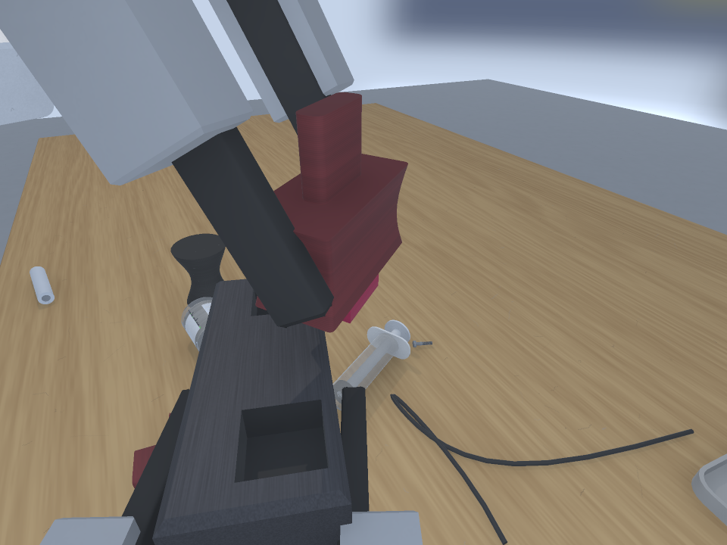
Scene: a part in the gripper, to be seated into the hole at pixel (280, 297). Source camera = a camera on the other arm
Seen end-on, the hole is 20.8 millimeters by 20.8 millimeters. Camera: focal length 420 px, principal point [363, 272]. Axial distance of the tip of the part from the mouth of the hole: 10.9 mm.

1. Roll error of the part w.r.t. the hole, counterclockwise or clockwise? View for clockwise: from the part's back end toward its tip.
clockwise

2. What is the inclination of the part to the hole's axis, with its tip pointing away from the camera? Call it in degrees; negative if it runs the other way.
7

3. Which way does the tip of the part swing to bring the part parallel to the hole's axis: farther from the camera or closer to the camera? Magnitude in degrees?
7° closer

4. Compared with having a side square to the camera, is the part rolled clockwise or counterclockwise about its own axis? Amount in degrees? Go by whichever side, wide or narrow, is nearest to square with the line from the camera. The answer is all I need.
30° clockwise

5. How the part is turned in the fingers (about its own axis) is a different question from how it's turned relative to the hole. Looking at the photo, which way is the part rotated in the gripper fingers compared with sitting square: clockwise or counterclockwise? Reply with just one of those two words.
clockwise

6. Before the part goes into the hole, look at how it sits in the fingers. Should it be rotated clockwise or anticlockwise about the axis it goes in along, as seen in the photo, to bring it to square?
It should be rotated anticlockwise.

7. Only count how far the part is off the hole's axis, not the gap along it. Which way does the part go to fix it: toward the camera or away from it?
Away from the camera, 20 mm.

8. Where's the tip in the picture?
[337, 296]

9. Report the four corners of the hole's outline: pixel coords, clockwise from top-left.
[253, 285], [307, 280], [310, 310], [250, 316]

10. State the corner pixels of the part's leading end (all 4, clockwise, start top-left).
[326, 272], [376, 288], [350, 323], [296, 305]

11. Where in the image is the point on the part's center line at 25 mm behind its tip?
[335, 230]

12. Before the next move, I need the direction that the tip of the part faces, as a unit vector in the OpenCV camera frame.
[-0.01, 0.81, 0.59]

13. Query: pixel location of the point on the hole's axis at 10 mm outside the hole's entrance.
[278, 274]

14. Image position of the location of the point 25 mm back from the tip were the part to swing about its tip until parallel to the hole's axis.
[334, 225]

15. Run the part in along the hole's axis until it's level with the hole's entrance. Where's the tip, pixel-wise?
[338, 323]

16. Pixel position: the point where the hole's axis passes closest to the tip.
[277, 272]
